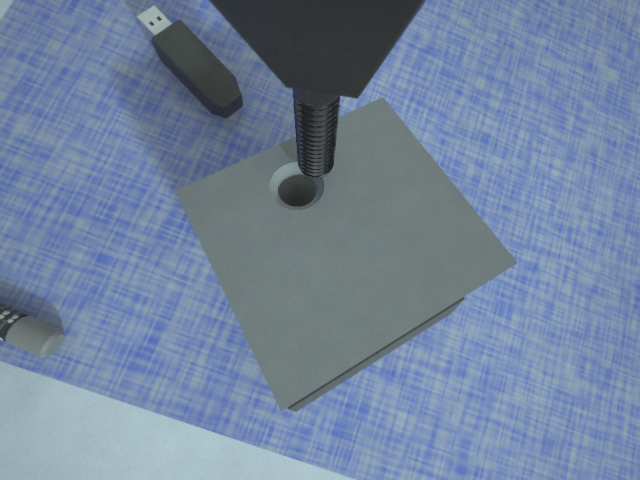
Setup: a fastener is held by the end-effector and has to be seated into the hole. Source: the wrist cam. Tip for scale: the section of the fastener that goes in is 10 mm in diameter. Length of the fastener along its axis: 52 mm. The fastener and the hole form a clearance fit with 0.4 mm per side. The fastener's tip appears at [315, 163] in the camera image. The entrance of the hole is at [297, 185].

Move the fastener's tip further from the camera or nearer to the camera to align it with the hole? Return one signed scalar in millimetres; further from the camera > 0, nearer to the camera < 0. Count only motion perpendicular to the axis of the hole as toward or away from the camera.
-6
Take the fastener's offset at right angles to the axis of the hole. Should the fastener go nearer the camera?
Yes
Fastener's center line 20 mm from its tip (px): [316, 110]
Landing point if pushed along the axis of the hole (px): [315, 167]
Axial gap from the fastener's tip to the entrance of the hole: 2 mm
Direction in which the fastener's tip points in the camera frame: [-0.02, 0.36, 0.93]
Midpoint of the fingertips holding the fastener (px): [333, 45]
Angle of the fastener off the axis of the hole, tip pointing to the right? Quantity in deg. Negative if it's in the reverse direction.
0.0
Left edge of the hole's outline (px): [277, 186]
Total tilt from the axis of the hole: 0.1 degrees
